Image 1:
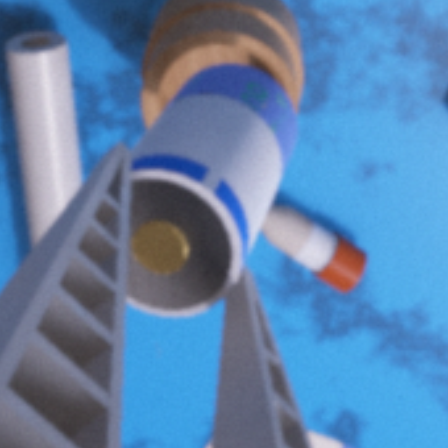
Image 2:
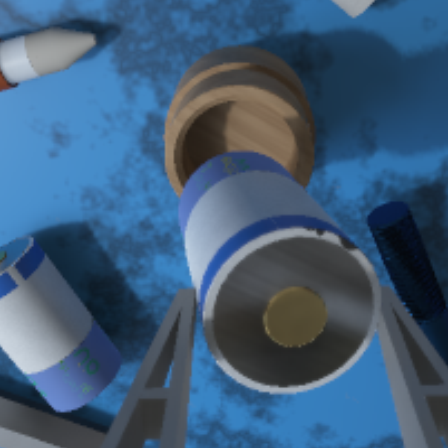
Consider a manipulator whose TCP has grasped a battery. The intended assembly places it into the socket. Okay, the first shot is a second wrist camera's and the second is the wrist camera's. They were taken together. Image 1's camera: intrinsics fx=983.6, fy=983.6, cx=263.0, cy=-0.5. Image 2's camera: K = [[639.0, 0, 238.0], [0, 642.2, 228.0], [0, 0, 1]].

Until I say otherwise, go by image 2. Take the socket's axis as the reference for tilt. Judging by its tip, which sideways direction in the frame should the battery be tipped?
Right
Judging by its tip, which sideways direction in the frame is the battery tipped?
Left
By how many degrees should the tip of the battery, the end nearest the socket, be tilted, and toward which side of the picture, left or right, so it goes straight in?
9° to the right
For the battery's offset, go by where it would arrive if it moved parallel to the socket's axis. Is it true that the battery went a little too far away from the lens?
Yes
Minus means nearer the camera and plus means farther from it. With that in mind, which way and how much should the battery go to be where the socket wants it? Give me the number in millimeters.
-6.7 mm
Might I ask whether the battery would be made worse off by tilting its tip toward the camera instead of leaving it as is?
No
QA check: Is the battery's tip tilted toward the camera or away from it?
The tip is tilted 8° away from the camera.
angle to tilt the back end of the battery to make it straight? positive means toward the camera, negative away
-8°
